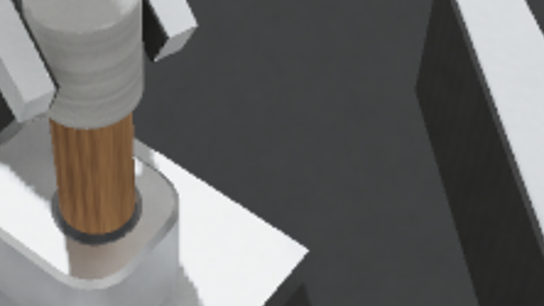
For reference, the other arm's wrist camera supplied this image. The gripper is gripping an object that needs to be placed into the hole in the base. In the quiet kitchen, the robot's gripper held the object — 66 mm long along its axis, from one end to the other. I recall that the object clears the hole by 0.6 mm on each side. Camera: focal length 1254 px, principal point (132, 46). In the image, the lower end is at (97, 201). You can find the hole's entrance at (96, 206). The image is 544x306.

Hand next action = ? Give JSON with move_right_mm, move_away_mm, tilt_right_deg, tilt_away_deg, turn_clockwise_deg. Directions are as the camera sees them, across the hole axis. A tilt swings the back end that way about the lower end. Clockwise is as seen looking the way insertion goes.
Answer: {"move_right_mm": -0.3, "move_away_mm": 0.1, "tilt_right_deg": 0, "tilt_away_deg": 0, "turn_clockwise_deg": 0}
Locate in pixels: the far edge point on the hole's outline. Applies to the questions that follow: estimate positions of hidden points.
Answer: (93, 172)
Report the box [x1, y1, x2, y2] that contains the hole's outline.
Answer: [56, 172, 137, 240]
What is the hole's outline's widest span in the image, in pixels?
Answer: 81
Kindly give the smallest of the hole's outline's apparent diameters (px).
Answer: 68
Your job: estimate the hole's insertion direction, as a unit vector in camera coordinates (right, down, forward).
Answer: [0.02, 0.65, 0.76]
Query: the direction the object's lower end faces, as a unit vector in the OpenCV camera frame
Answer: [0.02, 0.65, 0.76]
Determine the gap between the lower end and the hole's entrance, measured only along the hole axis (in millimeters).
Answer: 2
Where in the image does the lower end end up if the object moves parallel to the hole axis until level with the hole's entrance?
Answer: (97, 206)
